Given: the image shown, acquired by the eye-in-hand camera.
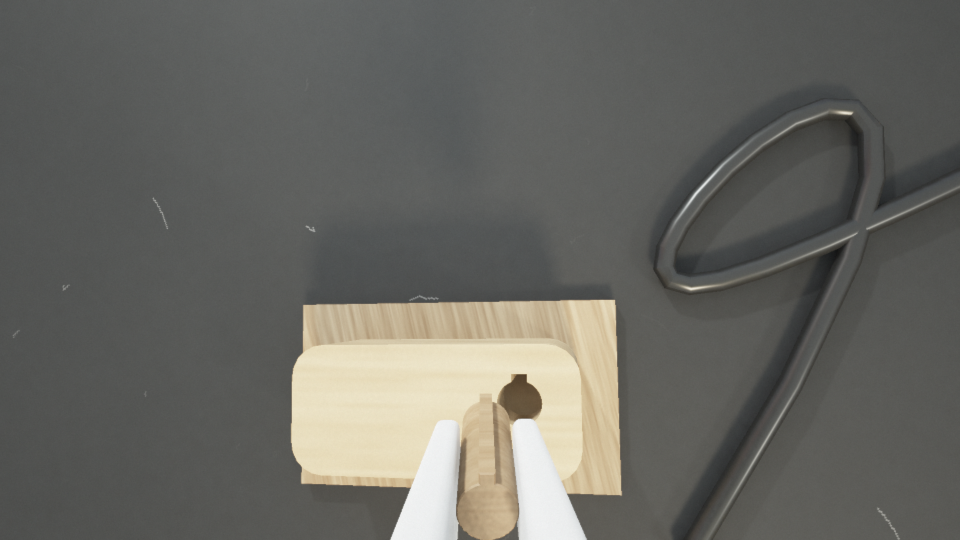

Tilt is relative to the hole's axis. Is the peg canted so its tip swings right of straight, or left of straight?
Left

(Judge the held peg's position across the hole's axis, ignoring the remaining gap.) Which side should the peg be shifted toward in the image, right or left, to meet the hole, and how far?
Right, 4.8 mm

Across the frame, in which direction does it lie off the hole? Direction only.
left

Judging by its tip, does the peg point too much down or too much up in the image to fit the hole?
up

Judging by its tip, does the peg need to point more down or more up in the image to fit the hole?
down

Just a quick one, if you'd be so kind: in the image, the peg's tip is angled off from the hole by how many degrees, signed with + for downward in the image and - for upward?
-14°
